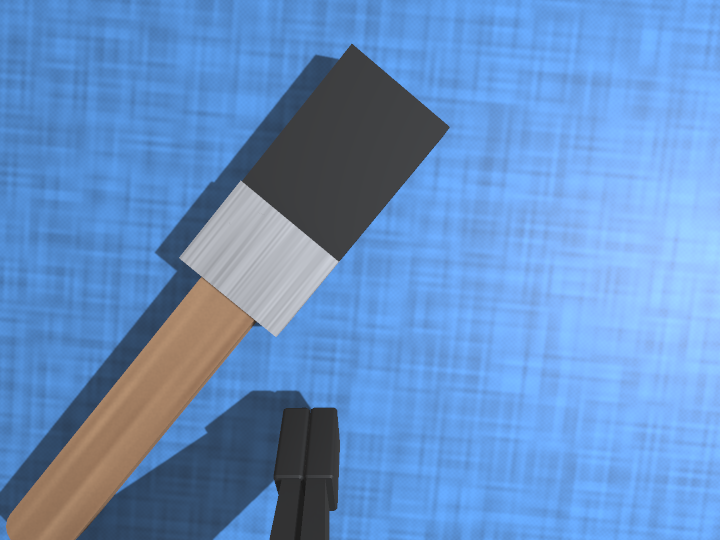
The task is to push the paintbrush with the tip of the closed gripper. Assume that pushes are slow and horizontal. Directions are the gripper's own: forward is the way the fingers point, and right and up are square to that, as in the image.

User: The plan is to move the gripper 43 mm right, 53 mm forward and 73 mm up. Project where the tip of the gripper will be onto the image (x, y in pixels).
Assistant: (470, 92)

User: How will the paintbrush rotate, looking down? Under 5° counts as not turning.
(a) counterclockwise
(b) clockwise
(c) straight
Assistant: c
